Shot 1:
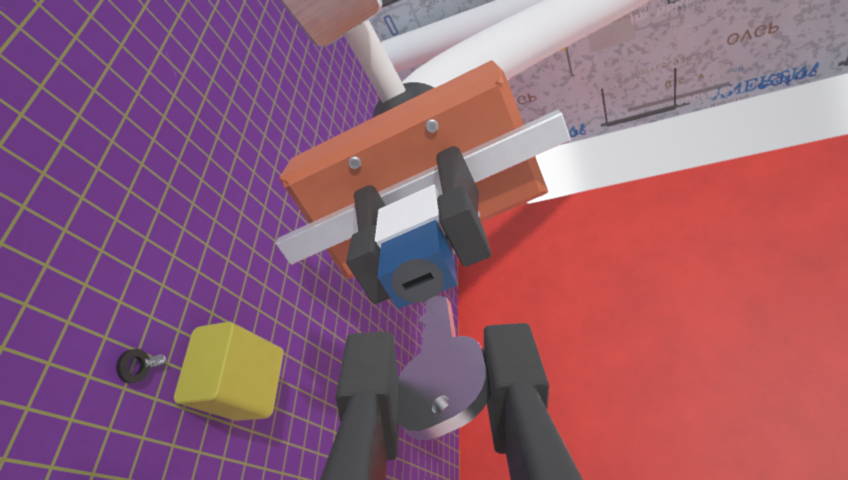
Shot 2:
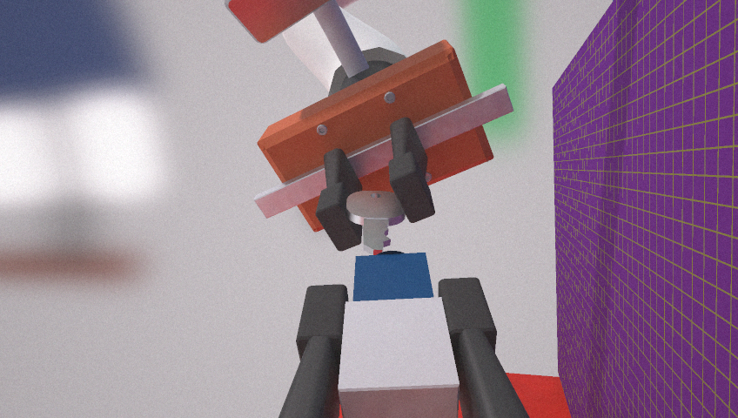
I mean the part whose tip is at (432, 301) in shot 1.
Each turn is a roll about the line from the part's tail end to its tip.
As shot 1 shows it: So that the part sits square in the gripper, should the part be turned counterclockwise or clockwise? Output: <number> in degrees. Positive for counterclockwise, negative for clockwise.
-28
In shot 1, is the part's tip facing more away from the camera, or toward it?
away
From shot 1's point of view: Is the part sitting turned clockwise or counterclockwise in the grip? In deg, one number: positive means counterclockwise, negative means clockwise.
28
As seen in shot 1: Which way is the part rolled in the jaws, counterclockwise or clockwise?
counterclockwise
